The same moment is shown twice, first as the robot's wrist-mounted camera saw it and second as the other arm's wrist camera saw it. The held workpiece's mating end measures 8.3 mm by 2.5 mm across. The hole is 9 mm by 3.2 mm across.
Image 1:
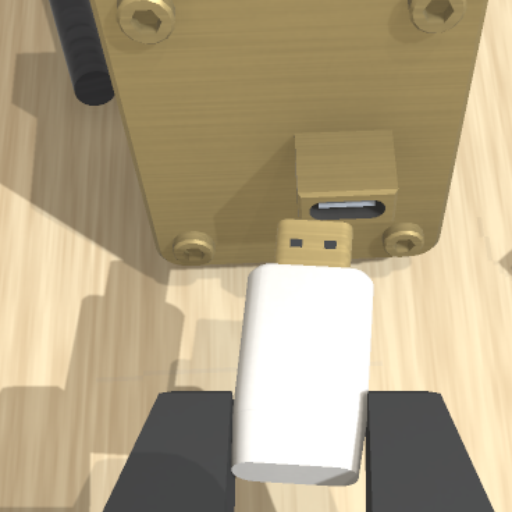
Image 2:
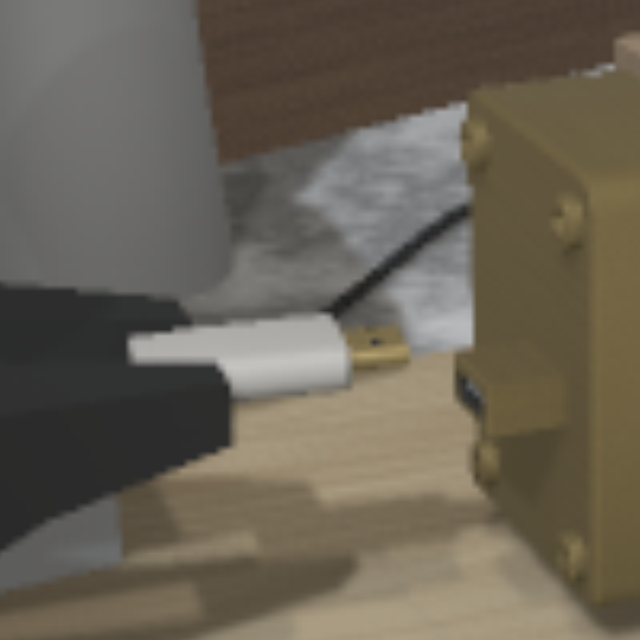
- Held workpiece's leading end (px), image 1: (315, 226)
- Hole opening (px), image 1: (347, 210)
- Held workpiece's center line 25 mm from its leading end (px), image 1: (298, 431)
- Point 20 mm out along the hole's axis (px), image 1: (359, 358)
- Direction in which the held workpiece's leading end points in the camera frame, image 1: [0.07, -0.92, 0.38]
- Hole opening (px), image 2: (469, 394)
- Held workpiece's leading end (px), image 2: (403, 344)
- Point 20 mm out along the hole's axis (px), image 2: (296, 422)
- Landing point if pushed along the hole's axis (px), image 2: (456, 336)
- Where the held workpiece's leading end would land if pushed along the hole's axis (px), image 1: (312, 181)

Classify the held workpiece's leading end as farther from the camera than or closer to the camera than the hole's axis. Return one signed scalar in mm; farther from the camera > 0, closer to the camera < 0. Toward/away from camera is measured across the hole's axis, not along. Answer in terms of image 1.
-5.4

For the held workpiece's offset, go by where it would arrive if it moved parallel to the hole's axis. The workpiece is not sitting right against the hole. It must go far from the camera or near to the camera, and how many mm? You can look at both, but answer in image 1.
Far from the camera, by 5.4 mm.

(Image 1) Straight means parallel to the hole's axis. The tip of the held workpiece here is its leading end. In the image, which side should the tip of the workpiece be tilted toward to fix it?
Left
